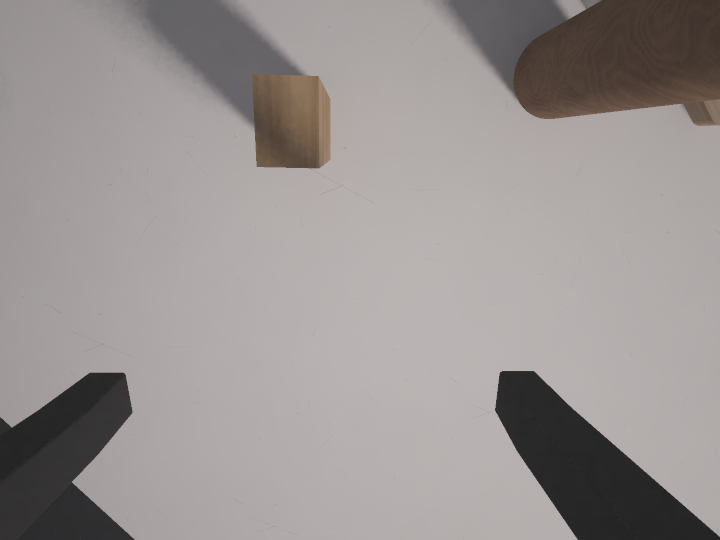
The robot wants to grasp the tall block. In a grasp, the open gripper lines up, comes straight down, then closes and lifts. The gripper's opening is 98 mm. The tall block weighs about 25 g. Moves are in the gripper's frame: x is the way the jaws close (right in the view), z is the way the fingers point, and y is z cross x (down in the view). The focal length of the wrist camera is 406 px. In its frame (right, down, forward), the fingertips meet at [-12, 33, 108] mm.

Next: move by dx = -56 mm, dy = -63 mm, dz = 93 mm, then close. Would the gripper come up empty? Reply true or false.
true

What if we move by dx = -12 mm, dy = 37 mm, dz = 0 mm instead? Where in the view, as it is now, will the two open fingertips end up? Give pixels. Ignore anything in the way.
[109, 504] and [443, 501]

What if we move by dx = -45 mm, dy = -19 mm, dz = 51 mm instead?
[69, 267] and [335, 267]

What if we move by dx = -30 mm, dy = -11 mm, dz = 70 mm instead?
[139, 273] and [373, 274]

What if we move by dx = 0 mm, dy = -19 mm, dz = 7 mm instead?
[131, 317] and [495, 317]

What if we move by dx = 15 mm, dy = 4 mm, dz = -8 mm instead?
[174, 425] and [564, 423]
